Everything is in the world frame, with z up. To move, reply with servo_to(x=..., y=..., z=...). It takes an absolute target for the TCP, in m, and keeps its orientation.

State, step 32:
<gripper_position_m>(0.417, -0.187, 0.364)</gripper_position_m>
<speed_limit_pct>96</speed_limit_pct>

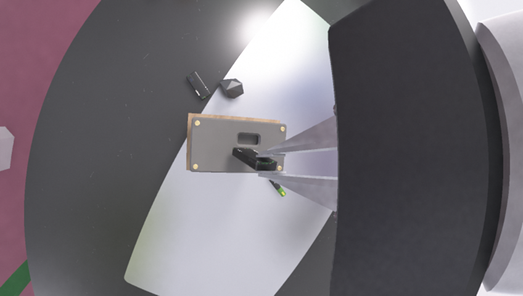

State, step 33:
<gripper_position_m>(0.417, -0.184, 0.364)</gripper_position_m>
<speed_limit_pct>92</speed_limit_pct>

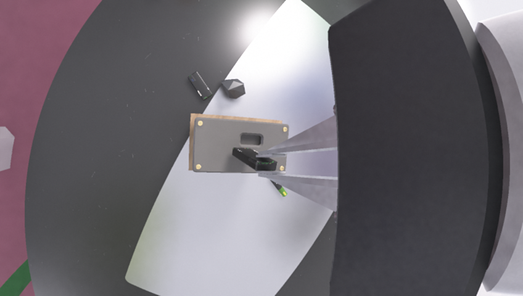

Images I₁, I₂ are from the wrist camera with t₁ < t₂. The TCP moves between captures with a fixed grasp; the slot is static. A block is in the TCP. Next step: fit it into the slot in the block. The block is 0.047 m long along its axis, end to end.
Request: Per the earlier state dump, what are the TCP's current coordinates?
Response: (0.417, -0.184, 0.364)
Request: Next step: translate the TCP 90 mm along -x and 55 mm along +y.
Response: servo_to(x=0.327, y=-0.129, z=0.364)
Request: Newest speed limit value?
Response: 92%
